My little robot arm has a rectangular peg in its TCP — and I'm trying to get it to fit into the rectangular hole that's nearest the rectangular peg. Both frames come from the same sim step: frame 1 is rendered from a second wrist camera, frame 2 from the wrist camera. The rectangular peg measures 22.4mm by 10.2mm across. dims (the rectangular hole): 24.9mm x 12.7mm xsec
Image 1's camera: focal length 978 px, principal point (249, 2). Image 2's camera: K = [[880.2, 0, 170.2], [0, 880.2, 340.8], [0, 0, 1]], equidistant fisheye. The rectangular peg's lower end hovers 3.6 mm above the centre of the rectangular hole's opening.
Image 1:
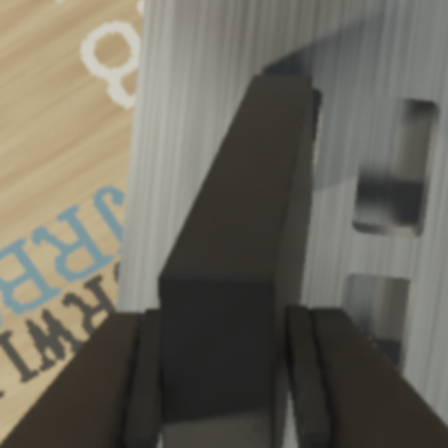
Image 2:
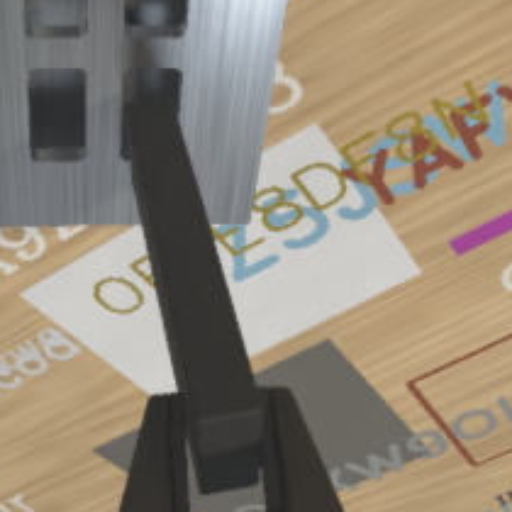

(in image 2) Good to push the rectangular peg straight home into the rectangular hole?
No. Tilt the rectangular peg's rear end 5° left, pivoting on its tip. Twist it 7° clockwise, as seen from its rear end. Move the rectangular peg 3.8 mm to the near side. Then push it straight in.
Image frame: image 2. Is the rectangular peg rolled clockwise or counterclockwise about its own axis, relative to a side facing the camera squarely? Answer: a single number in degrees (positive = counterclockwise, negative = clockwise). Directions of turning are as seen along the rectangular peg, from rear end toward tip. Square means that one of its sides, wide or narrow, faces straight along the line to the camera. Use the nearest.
-7
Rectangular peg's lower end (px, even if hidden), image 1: (282, 139)
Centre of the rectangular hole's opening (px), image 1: (280, 155)
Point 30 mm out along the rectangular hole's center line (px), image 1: (284, 218)
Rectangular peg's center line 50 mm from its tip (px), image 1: (252, 257)
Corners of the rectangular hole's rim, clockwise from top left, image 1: (251, 81), (325, 89), (308, 227), (236, 219)
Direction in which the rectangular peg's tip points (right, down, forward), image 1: [0.10, -0.14, 0.98]
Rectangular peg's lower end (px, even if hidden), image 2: (151, 140)
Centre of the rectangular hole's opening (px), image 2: (150, 116)
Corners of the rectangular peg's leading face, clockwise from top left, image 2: (125, 103), (169, 96), (174, 175), (133, 181)
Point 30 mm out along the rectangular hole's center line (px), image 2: (159, 207)
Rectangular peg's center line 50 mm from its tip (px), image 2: (193, 310)
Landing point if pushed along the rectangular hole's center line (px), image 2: (150, 130)
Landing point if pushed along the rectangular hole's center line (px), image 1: (282, 133)
